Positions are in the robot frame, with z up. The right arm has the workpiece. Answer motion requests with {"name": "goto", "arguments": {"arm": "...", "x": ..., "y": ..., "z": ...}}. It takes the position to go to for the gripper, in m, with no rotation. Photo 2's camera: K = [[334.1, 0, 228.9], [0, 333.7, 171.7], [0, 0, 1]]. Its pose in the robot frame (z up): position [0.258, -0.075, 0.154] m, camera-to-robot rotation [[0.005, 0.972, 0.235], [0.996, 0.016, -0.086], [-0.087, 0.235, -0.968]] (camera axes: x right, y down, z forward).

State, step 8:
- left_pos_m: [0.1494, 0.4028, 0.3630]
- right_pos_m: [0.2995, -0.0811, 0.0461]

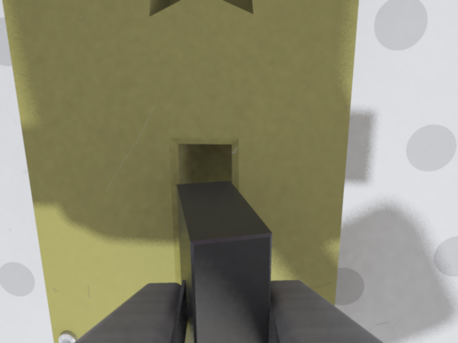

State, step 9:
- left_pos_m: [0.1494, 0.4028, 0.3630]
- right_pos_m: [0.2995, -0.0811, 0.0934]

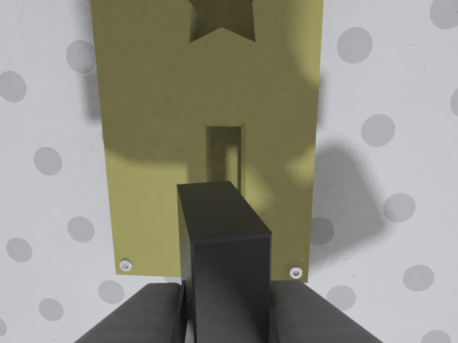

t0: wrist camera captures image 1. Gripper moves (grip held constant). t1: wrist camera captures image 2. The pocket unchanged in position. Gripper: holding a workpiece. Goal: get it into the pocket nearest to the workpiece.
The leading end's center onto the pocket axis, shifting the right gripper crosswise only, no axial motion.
{"name": "goto", "arguments": {"arm": "right", "x": 0.2920, "y": -0.0820, "z": 0.0934}}

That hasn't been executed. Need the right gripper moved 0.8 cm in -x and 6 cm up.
{"name": "goto", "arguments": {"arm": "right", "x": 0.2915, "y": -0.0811, "z": 0.1534}}
